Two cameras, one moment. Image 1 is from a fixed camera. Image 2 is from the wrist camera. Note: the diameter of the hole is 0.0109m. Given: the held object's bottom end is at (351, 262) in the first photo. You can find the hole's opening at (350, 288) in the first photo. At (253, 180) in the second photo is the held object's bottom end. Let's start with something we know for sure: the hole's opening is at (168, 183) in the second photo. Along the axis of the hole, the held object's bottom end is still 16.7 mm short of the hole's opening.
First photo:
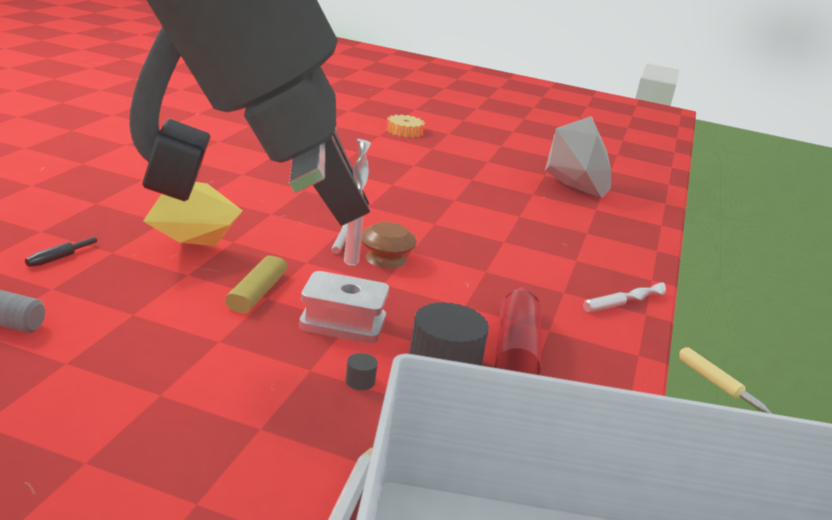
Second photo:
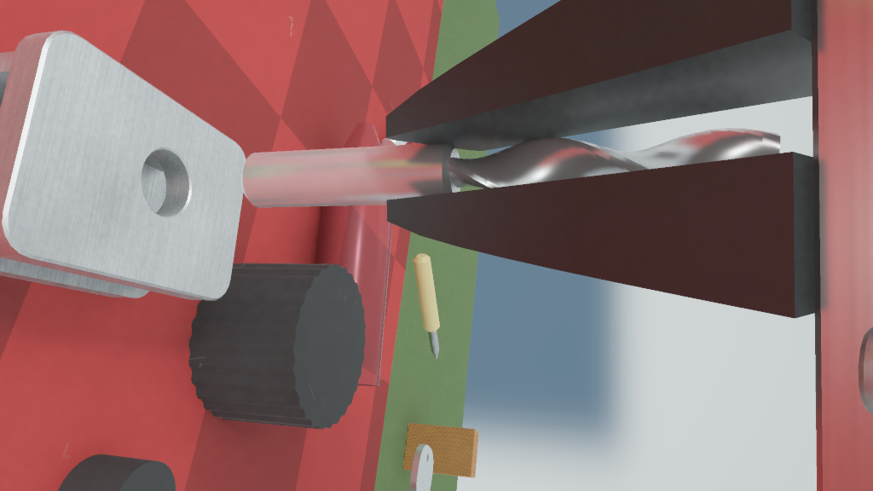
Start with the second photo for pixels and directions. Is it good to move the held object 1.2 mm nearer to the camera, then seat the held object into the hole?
Not yet. That move goes the wrong way. Move the held object 1.2 mm further from the camera. Then slide it straight in.
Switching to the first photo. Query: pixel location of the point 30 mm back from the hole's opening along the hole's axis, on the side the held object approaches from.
(355, 240)
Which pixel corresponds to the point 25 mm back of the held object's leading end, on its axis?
(355, 221)
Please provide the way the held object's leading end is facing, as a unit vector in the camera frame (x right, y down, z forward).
[-0.13, 0.89, 0.45]
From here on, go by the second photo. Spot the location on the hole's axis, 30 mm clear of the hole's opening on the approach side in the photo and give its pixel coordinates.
(337, 177)
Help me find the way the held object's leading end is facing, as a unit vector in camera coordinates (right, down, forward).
[-0.96, 0.00, 0.28]
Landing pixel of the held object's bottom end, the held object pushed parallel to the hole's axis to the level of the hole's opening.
(162, 183)
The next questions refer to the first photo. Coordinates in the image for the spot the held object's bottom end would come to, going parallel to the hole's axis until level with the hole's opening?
(348, 288)
